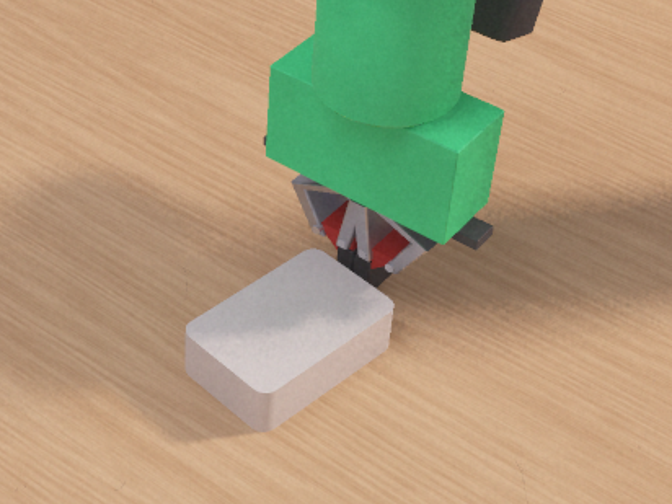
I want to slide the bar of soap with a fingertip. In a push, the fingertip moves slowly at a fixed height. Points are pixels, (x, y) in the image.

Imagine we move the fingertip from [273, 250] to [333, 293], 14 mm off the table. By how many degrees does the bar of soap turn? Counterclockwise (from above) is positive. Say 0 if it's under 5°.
-31
